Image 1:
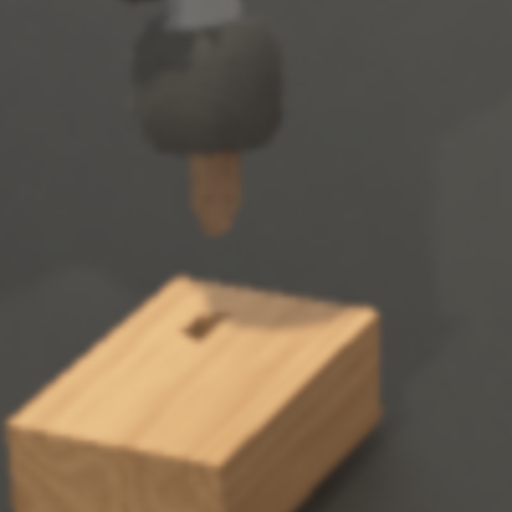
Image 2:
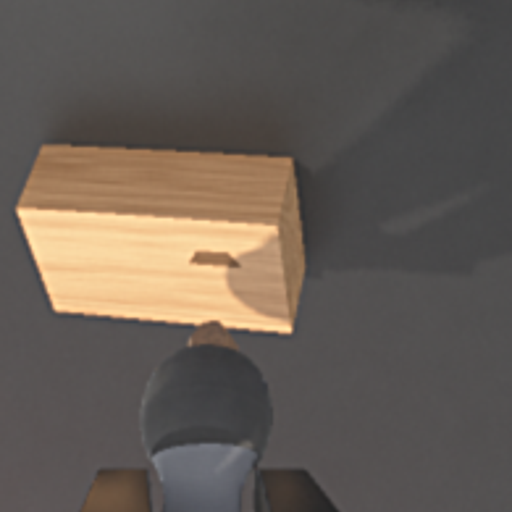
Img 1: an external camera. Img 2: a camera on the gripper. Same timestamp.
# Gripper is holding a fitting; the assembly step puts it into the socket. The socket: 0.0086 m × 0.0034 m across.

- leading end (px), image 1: (215, 231)
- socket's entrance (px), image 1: (203, 325)
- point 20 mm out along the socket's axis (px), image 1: (194, 164)
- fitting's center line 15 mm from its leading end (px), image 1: (209, 101)
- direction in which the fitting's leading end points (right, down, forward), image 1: [0.05, 0.98, 0.19]
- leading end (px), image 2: (211, 324)
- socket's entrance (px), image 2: (214, 258)
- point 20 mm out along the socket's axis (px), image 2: (184, 367)
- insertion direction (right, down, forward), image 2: [0.25, -0.78, 0.57]
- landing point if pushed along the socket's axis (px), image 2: (226, 265)
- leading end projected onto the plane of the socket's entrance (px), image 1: (220, 320)

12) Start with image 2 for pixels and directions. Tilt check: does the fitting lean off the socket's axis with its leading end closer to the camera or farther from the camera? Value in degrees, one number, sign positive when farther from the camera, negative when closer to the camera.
9

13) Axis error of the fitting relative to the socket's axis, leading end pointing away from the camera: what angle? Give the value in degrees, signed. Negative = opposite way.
9

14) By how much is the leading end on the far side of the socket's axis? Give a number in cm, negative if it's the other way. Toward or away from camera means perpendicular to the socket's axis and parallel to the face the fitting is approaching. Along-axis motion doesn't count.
0.1

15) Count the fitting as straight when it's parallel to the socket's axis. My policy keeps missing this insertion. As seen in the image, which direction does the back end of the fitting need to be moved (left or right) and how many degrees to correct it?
Left, 9 degrees

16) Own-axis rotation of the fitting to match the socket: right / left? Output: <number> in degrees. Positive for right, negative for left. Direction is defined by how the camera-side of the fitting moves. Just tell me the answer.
0
